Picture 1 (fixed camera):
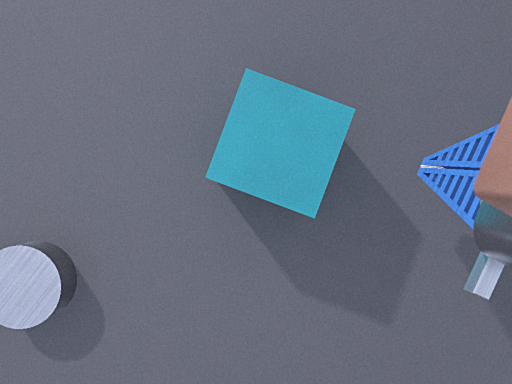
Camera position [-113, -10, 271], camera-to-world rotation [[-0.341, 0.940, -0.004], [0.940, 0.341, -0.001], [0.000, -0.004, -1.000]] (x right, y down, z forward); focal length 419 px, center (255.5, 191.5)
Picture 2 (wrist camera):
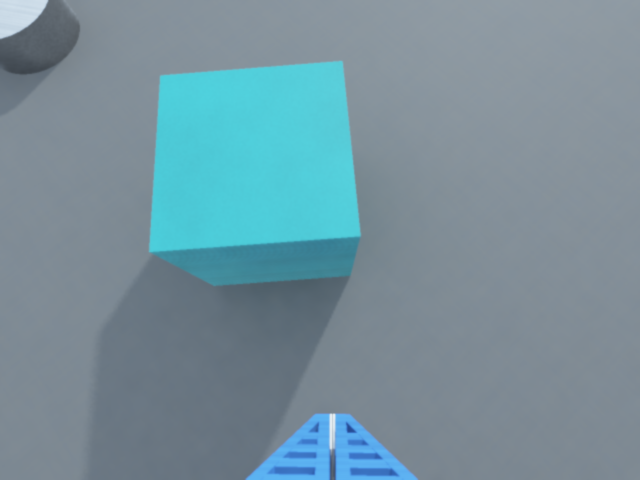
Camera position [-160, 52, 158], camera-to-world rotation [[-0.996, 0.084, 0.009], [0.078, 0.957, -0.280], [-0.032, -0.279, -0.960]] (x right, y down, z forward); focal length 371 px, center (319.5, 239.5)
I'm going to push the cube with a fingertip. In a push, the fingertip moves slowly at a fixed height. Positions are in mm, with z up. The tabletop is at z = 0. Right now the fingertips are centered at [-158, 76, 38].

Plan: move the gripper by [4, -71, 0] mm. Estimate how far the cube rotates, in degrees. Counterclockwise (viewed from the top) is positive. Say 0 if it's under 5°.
10
